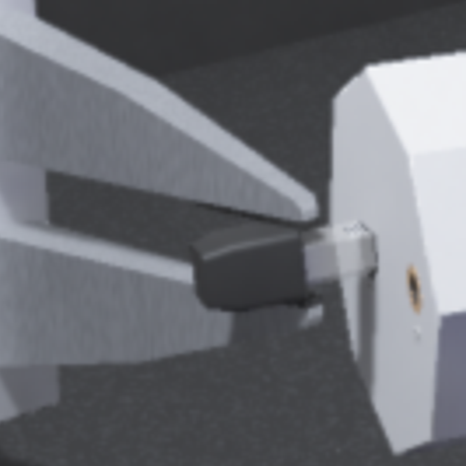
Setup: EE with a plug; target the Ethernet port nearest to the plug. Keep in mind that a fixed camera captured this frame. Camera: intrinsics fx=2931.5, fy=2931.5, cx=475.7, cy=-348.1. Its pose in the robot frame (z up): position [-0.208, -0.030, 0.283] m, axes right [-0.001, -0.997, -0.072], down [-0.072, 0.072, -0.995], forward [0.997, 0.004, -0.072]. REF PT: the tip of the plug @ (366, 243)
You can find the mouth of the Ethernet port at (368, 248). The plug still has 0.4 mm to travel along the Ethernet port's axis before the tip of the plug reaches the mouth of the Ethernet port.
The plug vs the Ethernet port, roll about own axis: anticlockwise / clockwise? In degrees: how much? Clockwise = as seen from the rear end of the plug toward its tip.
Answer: Can't tell exactly from this view: probably between 22.0° clockwise and 7.0° anticlockwise. A closer look or another angle would help.

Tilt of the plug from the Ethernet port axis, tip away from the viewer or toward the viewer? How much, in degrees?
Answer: Away, 0.9°

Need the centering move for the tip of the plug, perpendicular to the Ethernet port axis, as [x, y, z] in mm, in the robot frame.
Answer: [0.0, 0.0, -1.0]

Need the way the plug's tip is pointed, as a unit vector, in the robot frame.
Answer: [0.32, -0.95, 0.03]

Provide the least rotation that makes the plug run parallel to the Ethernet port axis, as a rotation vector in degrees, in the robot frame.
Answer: [2, 1, -1]

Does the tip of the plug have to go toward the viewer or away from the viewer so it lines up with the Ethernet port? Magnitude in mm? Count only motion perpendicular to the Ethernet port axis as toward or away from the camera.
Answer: Can't tell exactly from this view: probably between 3.0 mm toward and 10.0 mm away. I'd look again from closer, or from another side.

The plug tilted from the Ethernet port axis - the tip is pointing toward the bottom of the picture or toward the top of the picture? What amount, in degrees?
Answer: Up, 2.2°
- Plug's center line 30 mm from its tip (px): (224, 271)
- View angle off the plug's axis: 75.4°
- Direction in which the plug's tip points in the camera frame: [0.94, -0.12, 0.32]
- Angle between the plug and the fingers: 64.1°
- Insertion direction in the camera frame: [0.95, -0.09, 0.30]
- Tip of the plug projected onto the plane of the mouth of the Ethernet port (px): (368, 243)
